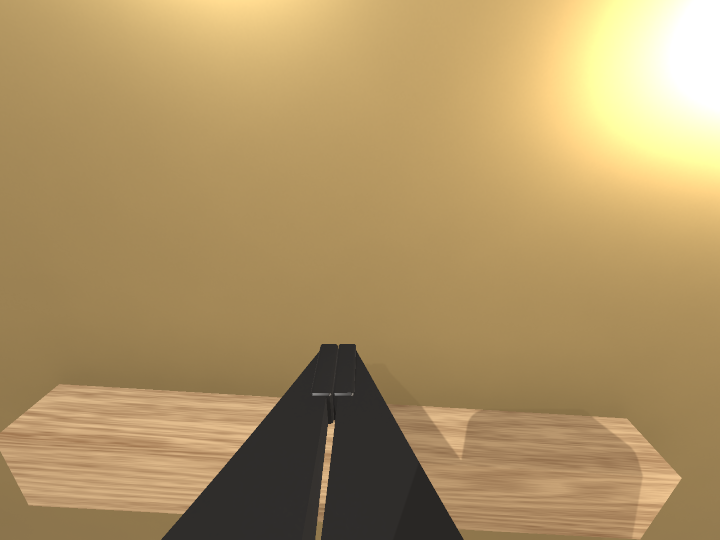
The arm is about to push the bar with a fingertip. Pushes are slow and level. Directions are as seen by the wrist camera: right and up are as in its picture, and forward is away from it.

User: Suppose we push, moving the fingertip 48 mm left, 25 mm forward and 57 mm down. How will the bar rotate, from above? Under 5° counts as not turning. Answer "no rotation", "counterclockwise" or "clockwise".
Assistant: counterclockwise

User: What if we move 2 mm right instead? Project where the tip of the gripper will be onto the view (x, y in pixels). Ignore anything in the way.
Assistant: (345, 356)
